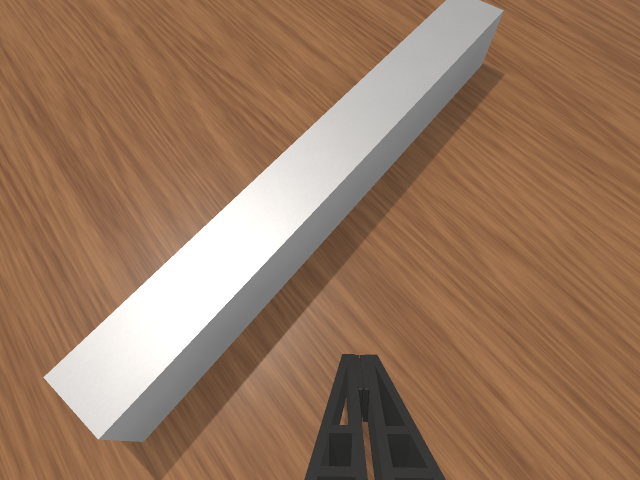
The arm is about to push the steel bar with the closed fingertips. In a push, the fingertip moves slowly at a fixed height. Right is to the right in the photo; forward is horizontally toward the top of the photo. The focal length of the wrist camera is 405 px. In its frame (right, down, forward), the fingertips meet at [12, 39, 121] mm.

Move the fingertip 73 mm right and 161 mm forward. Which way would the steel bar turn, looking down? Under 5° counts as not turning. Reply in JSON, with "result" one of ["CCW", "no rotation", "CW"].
{"result": "no rotation"}

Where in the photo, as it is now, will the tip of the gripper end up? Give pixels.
[496, 23]

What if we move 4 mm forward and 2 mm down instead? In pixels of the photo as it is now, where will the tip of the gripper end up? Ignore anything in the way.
[358, 357]

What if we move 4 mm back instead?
[359, 382]

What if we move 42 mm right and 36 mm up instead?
[561, 340]
